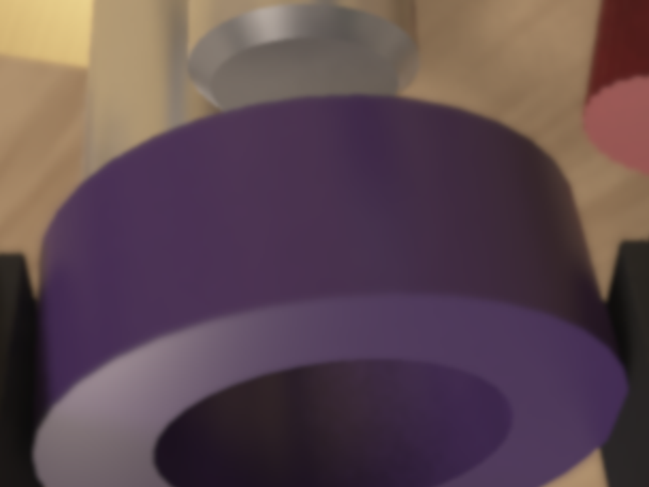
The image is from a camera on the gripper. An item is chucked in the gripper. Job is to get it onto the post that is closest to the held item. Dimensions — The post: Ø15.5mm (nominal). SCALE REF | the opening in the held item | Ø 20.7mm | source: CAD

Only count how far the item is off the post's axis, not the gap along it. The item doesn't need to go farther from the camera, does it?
No, it doesn't.
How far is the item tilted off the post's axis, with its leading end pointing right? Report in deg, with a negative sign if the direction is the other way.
-5.0
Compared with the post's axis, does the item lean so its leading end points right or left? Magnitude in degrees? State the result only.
left, 5.0°
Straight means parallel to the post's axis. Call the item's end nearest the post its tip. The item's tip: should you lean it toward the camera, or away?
toward
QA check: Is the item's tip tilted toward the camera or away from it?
The tip is tilted 8.2° away from the camera.
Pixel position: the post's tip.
(304, 87)
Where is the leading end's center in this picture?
(309, 257)
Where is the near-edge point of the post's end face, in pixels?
(303, 37)
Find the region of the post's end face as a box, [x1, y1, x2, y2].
[210, 37, 398, 131]
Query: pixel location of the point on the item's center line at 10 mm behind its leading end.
(328, 404)
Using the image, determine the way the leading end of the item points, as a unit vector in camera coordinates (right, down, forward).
[-0.10, -0.77, 0.63]
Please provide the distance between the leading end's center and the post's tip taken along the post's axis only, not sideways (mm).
11 mm
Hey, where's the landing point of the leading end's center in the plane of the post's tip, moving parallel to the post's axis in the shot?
(305, 99)
